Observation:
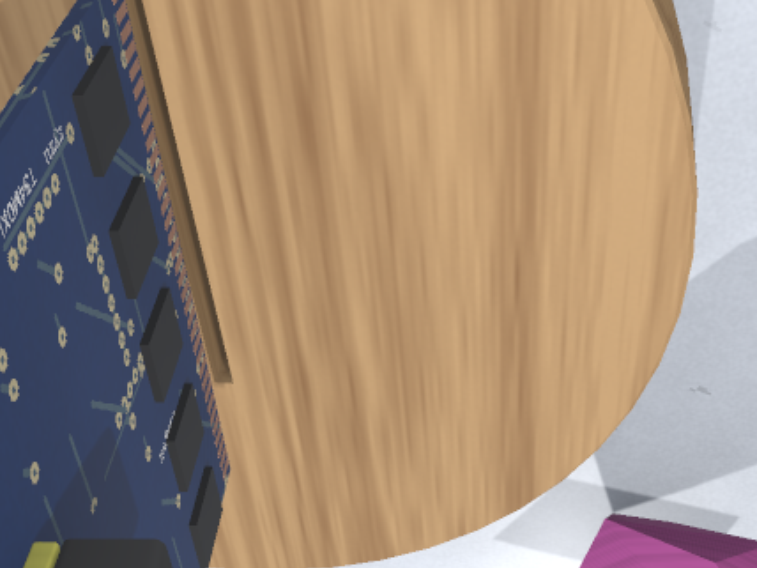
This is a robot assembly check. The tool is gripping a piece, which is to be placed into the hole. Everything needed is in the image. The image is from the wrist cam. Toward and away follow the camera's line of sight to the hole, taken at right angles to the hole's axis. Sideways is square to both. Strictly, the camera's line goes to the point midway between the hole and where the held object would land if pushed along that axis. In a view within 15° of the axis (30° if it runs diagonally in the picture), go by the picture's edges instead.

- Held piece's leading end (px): (177, 259)
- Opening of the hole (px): (169, 159)
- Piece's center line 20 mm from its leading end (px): (138, 365)
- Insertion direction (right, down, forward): [0.08, -0.72, 0.69]
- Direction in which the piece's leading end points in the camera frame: [0.00, -0.68, 0.74]
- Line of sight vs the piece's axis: 37°
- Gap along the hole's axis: 0.4 cm
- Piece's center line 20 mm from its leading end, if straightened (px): (126, 373)
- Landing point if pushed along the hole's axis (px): (186, 239)
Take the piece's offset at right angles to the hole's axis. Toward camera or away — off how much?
10 mm away from the camera.
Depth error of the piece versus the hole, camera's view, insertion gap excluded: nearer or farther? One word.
farther
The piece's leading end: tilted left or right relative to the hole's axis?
Left
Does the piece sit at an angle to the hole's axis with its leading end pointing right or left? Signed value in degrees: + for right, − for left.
-2
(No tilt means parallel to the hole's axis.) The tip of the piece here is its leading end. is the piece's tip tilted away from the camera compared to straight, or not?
yes
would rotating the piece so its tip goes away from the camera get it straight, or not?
no
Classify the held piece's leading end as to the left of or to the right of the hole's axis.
Right
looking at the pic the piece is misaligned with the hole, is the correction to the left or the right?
to the left
